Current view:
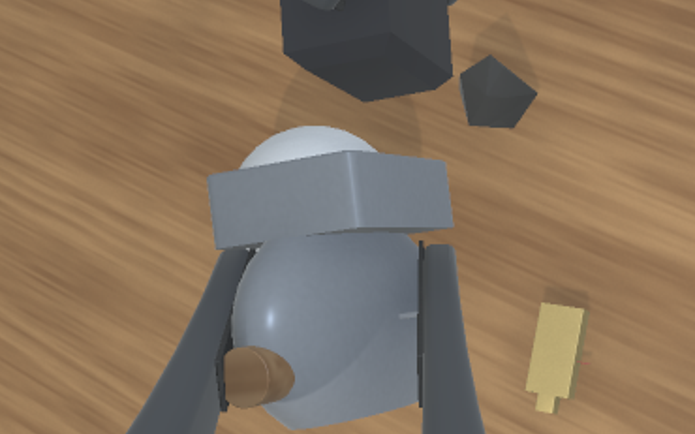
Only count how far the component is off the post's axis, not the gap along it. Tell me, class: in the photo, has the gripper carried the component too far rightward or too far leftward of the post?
It has carried it too far leftward.
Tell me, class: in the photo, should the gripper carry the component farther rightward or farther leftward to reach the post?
It should carry it farther rightward.
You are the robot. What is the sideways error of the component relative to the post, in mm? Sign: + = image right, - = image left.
-6 mm
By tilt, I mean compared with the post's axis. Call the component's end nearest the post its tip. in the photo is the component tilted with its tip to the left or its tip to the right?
left
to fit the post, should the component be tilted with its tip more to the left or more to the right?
right
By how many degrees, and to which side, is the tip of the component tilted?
3° to the left
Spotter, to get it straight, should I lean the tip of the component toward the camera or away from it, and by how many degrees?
Away from the camera, 7°
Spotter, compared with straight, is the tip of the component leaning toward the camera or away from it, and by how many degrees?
Toward the camera, 7°
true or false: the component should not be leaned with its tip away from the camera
false
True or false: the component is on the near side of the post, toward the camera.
True
